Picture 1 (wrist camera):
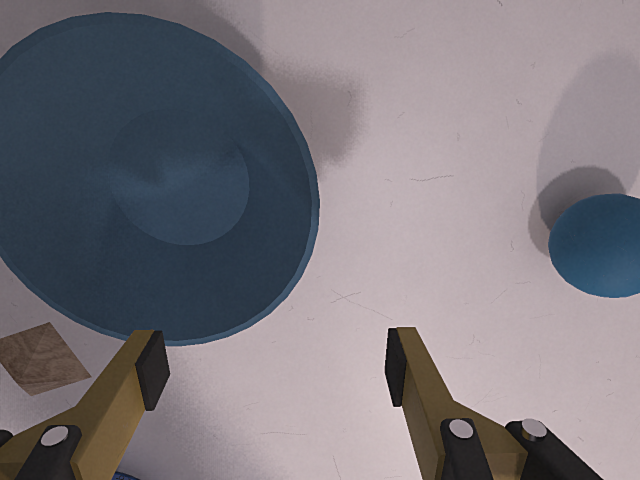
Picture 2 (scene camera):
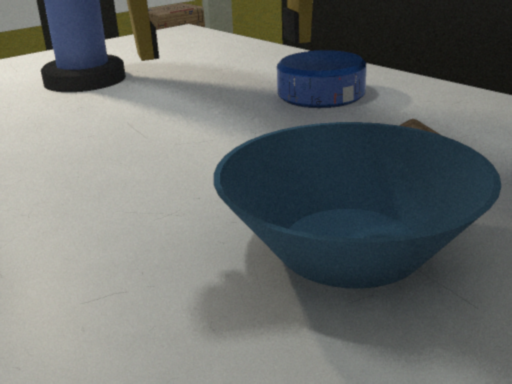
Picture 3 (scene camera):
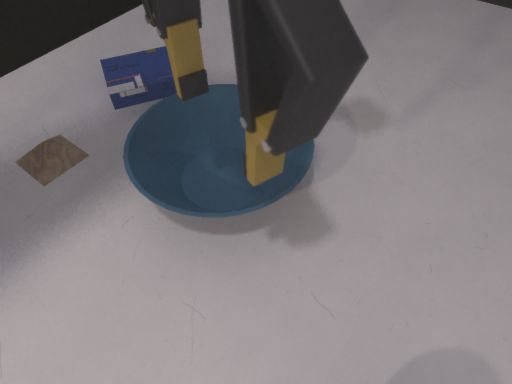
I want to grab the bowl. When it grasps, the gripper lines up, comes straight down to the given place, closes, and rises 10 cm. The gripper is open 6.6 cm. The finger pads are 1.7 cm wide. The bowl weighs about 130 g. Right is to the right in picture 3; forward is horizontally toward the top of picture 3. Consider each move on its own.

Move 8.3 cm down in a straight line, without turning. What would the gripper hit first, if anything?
Nothing

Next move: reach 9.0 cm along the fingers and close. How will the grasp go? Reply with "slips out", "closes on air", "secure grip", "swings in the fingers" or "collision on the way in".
swings in the fingers
